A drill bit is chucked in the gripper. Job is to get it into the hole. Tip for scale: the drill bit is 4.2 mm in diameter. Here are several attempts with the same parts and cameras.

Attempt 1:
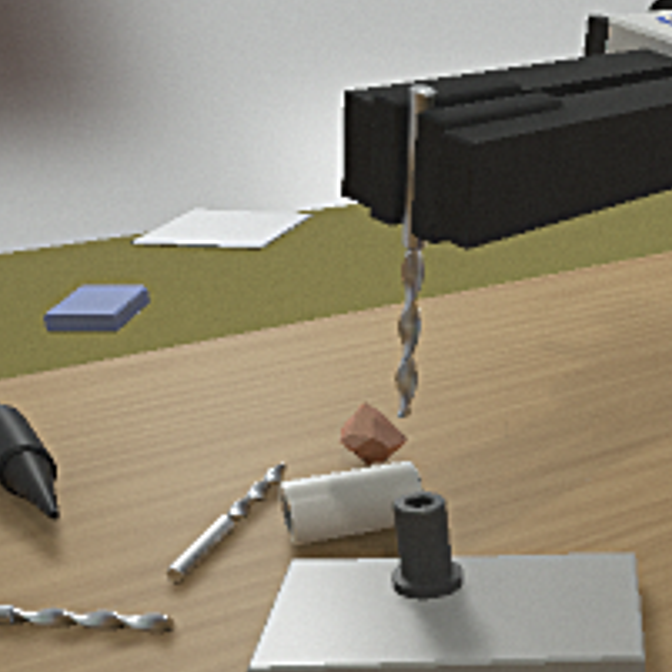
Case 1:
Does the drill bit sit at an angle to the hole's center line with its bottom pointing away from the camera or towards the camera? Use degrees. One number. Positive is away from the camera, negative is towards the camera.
7.3

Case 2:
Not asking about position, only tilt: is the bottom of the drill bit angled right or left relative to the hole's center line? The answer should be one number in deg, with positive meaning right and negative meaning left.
-8.6

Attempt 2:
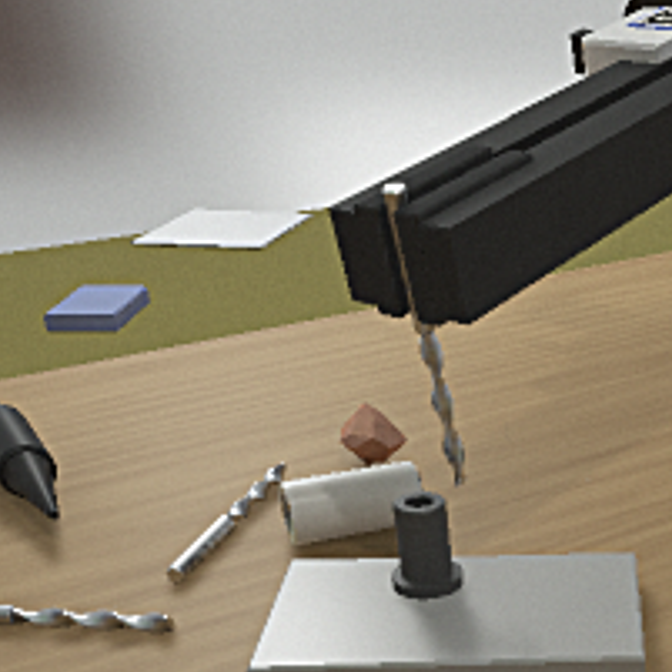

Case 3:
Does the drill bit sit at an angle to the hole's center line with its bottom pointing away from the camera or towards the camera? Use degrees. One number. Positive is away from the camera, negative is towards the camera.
7.1

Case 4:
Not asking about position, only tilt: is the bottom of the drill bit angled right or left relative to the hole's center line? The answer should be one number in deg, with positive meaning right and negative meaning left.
6.7

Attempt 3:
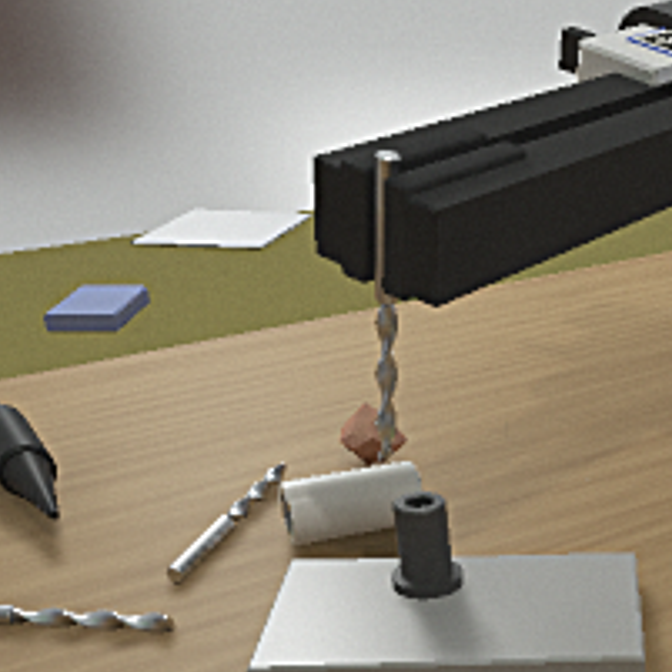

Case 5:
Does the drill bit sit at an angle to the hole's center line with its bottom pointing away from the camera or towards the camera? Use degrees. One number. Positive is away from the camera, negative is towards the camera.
10.0

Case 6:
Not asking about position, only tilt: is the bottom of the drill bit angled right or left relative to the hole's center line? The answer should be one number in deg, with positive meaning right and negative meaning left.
-6.3

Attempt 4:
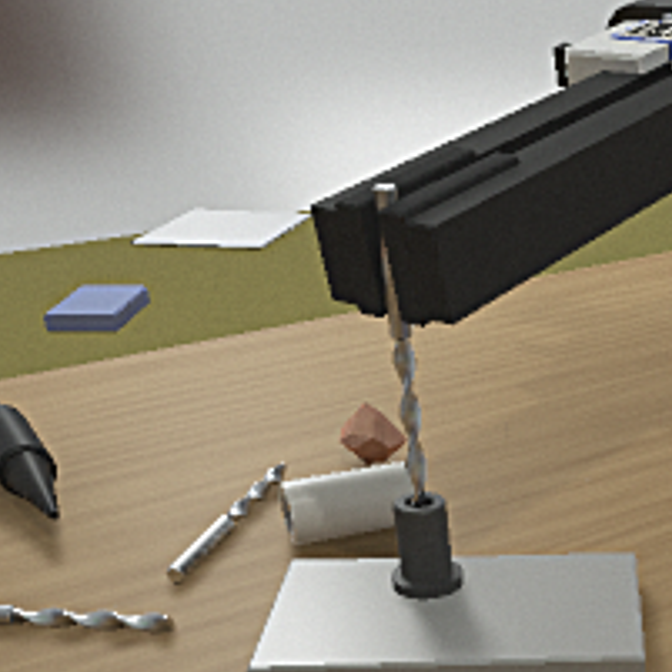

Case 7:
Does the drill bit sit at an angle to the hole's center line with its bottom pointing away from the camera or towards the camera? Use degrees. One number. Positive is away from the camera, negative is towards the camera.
-0.1

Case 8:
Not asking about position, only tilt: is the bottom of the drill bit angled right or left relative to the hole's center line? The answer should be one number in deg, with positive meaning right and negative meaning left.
0.1

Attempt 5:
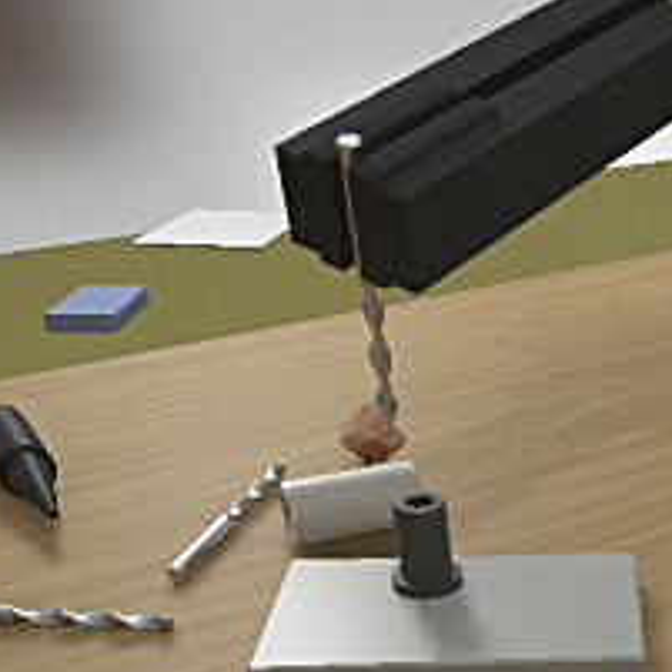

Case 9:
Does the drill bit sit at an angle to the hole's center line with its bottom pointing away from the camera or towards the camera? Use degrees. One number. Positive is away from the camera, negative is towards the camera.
16.7

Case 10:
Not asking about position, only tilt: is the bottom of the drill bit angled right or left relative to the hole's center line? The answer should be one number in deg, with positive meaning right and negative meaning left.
0.9
